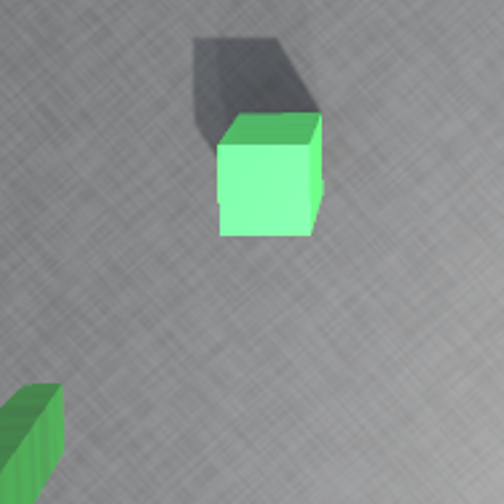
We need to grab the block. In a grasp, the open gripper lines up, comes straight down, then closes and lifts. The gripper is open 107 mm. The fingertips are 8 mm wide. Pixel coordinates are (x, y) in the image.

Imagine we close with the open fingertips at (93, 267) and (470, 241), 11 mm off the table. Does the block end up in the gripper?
No.
